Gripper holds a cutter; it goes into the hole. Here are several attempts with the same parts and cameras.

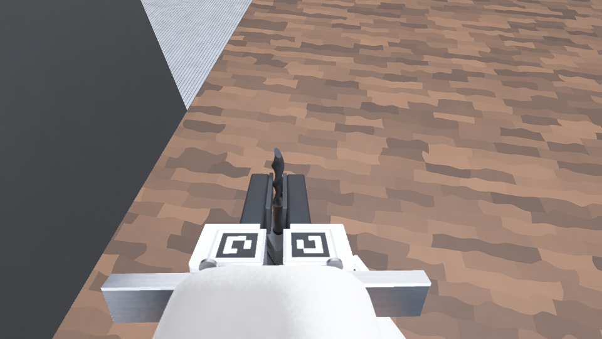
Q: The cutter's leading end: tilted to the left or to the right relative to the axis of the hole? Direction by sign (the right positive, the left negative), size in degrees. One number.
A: 0
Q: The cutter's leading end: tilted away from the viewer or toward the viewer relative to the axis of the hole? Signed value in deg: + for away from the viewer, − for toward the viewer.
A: 0
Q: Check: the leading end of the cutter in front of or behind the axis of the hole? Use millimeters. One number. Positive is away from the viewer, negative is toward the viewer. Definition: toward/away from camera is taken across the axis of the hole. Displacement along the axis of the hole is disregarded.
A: 0
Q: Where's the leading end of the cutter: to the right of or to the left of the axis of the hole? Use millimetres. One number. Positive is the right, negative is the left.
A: 0
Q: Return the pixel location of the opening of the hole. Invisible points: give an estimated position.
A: (278, 229)
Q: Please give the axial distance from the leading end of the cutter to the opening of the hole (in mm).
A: 1

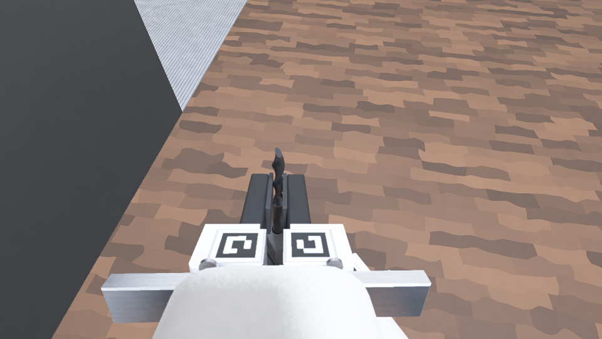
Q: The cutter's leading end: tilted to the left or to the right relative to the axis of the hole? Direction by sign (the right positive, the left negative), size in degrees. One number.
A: 0
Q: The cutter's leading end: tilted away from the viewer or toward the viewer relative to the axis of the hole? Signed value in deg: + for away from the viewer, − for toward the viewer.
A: 0
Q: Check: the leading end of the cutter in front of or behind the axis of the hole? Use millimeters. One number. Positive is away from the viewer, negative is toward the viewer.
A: -1
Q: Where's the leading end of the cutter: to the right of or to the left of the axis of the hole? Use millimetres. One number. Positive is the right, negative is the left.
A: 0
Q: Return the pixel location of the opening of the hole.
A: (277, 228)
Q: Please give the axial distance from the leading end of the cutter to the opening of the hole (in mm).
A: 1

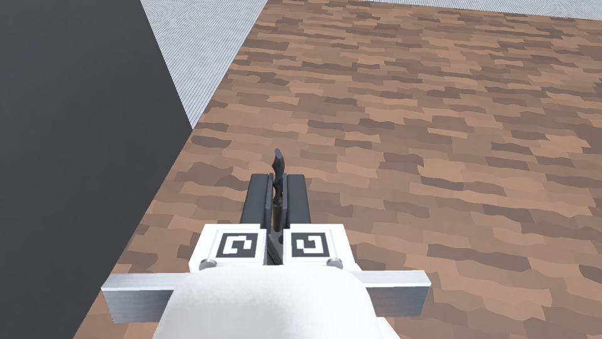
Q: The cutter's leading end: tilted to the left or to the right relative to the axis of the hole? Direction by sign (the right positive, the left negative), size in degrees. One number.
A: -1
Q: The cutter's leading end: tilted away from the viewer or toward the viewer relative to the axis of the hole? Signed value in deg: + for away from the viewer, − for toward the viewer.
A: 3
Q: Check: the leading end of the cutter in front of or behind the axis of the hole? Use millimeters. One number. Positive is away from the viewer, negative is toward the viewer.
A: -1
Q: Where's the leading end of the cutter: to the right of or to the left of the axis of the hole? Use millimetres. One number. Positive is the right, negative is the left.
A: -4
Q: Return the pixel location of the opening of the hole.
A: (283, 239)
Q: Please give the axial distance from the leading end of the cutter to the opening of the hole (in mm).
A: 20

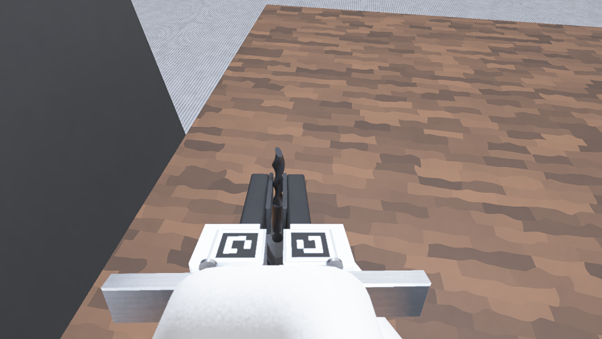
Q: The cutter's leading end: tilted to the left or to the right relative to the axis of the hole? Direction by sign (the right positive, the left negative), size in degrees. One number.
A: -1
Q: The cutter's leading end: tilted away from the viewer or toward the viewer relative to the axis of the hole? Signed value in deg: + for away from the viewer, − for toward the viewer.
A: 4
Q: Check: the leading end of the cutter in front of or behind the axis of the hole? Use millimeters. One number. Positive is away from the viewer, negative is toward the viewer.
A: 0
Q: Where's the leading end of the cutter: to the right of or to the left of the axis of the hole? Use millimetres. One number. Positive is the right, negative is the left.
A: 0
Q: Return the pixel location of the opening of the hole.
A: (277, 237)
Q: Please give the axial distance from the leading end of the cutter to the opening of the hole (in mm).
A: 11

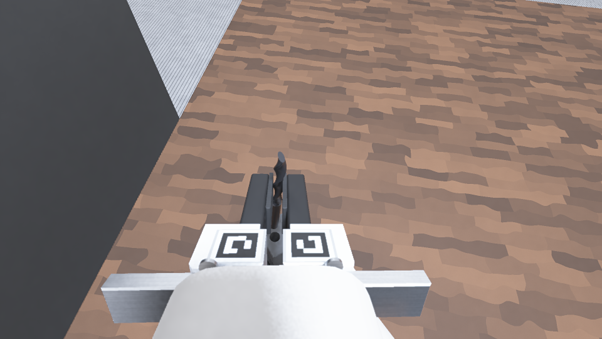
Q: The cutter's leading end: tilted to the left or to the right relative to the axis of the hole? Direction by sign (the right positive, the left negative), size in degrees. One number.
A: -2
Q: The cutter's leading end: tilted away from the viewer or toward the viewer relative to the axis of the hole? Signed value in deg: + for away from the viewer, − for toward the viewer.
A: 2
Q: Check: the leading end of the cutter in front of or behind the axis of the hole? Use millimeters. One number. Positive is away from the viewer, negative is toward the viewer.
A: -1
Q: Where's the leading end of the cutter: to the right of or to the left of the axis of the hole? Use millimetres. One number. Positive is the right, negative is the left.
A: -1
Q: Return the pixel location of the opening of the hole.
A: (274, 236)
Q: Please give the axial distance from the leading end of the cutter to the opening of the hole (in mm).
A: 22

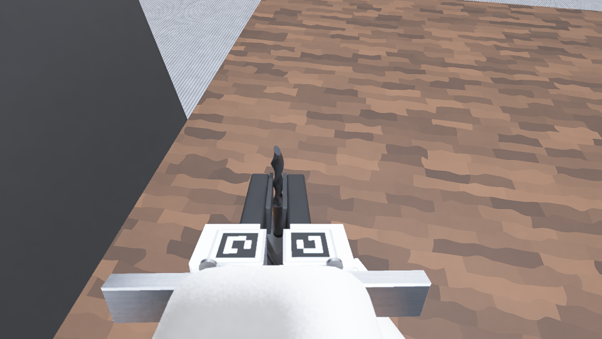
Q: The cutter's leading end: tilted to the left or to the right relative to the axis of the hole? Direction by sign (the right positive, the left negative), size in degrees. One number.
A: 0
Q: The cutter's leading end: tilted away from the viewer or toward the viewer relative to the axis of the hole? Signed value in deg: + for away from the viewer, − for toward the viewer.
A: 0
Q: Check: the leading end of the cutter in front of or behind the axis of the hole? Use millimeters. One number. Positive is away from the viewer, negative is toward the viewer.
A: 0
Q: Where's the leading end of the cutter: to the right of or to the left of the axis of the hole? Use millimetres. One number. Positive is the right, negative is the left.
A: 0
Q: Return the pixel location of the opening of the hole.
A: (278, 232)
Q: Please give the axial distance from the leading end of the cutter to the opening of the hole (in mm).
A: 3

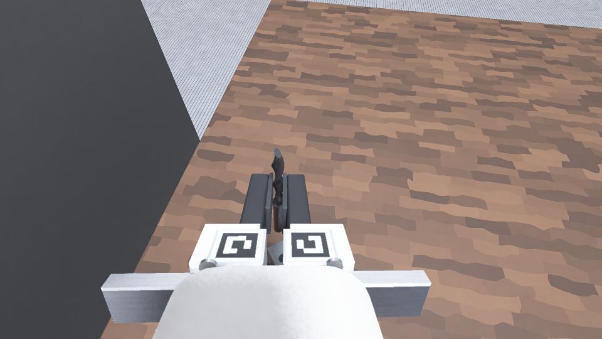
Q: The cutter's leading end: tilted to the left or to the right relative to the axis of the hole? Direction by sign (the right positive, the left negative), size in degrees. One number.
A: 0
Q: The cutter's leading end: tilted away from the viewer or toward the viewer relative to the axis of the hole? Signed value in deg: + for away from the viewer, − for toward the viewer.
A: 0
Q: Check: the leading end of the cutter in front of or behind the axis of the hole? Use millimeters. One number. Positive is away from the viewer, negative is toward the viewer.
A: 0
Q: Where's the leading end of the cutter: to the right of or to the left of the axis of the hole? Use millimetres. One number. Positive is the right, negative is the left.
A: -3
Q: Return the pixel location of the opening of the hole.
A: (283, 258)
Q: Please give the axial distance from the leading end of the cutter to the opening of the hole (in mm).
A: 56

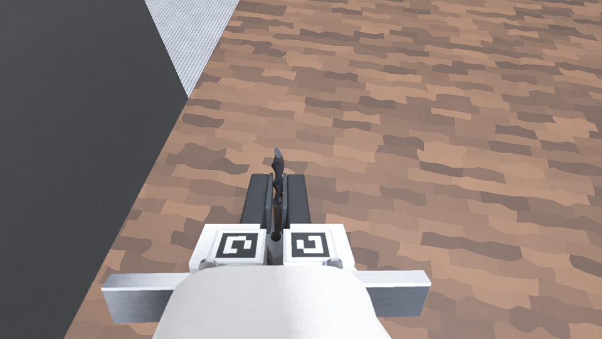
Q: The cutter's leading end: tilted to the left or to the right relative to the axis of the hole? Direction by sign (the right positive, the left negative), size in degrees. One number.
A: 0
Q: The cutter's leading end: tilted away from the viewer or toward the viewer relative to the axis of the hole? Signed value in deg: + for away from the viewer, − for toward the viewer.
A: -5
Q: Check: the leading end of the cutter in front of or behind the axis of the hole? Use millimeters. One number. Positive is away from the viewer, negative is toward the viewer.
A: 0
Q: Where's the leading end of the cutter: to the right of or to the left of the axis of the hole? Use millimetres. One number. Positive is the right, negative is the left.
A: 2
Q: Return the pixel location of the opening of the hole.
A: (275, 236)
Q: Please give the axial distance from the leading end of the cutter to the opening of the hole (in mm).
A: 16
